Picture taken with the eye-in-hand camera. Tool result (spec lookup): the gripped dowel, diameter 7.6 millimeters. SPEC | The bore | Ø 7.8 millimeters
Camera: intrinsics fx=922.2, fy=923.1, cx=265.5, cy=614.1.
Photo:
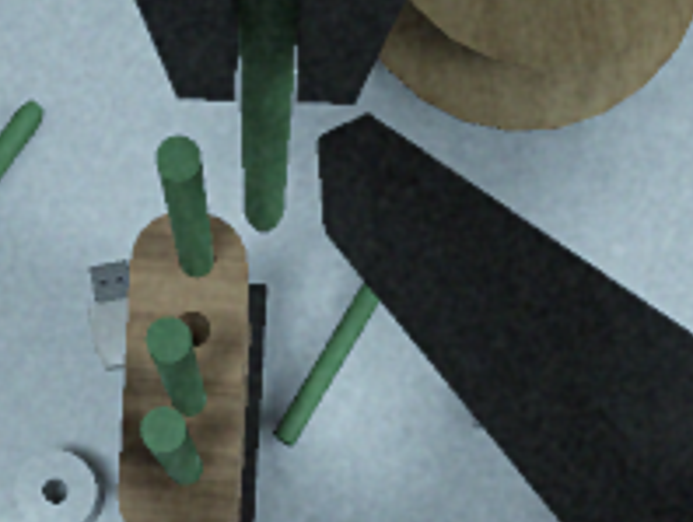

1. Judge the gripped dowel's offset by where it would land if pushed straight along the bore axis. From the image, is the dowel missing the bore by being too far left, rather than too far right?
No
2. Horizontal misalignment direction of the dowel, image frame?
right
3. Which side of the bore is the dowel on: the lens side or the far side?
the far side
